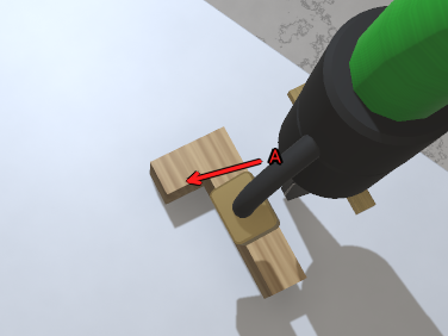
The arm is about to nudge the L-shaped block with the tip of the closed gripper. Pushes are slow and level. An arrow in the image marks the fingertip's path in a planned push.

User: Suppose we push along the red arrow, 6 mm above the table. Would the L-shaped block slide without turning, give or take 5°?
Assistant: No.
